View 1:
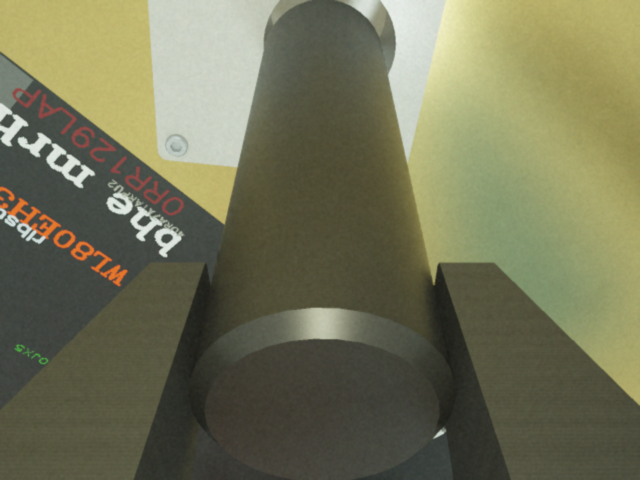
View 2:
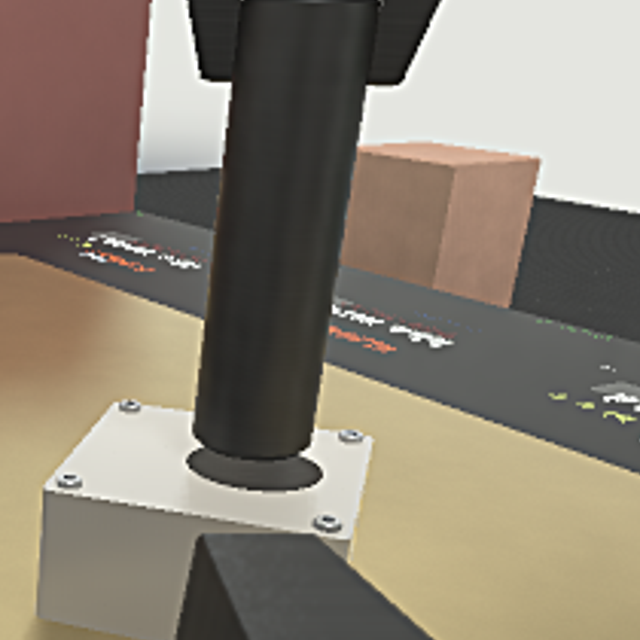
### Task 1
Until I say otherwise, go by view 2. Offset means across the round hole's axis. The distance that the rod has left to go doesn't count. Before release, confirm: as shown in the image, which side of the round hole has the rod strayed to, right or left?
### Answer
Left
